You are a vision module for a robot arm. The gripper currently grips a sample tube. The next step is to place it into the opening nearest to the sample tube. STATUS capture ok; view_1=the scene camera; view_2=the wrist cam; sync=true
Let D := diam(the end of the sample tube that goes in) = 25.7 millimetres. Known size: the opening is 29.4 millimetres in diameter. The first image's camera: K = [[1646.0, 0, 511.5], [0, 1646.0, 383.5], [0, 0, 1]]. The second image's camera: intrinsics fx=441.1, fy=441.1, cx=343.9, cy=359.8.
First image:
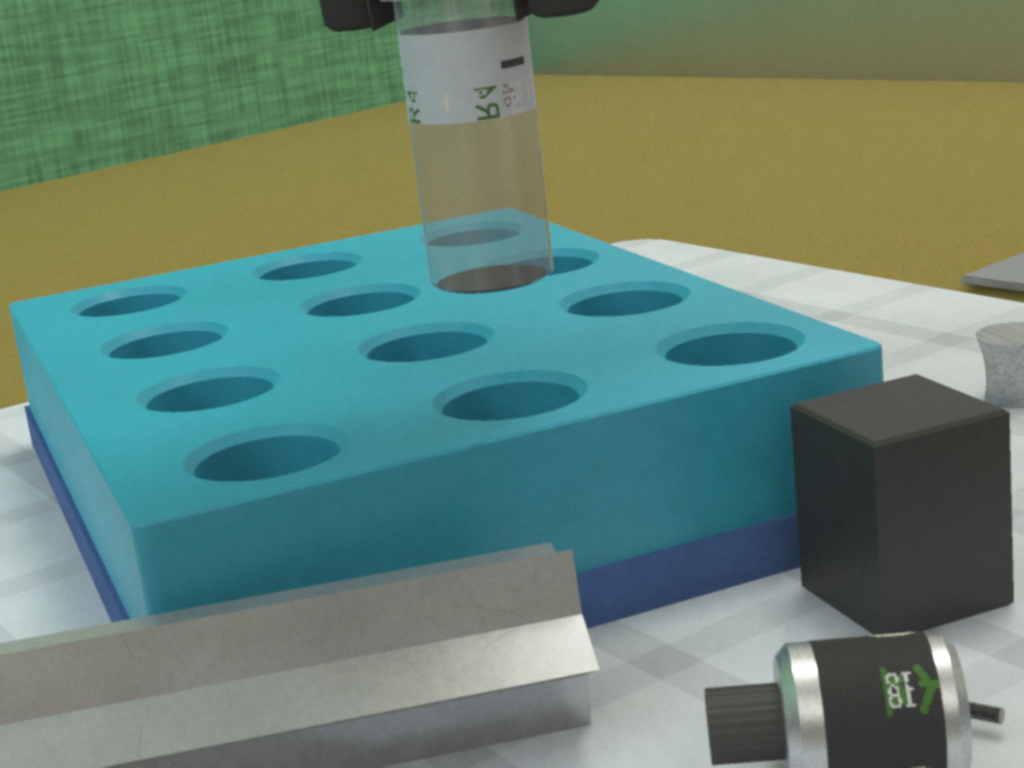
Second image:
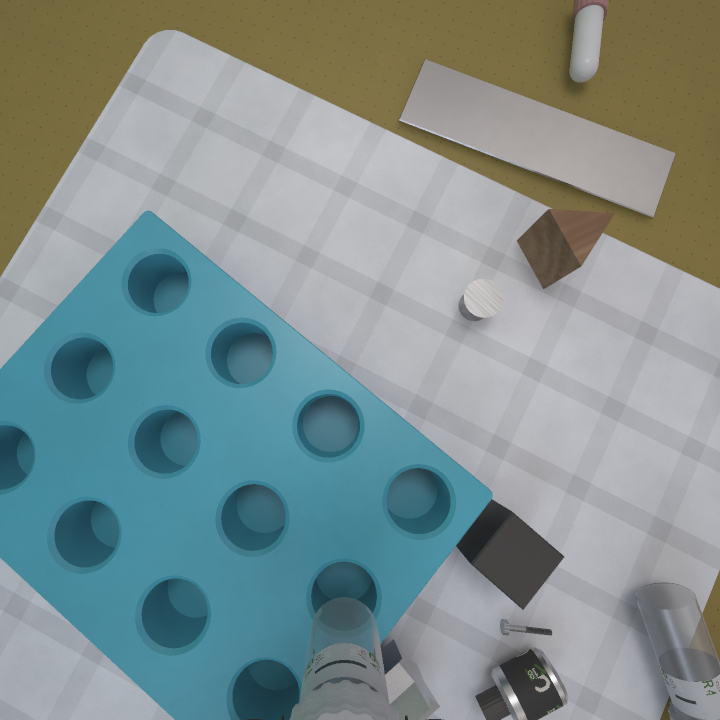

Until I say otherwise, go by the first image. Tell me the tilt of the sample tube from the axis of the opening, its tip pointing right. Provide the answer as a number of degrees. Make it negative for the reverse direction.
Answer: 0

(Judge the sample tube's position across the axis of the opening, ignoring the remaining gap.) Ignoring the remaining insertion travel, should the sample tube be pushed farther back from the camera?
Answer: Yes.

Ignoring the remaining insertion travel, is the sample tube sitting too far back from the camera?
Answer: No.
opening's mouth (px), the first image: (509, 394)
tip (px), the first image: (492, 278)
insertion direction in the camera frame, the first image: [0.11, 0.95, 0.30]
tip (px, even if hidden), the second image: (344, 631)
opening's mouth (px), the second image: (344, 597)
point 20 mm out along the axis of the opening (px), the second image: (344, 619)
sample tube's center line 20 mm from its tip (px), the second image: (344, 661)
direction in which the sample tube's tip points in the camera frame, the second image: [0.00, 0.11, 0.99]
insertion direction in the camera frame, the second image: [0.00, 0.11, 0.99]
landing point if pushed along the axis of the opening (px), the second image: (344, 602)
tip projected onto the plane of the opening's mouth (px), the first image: (506, 397)
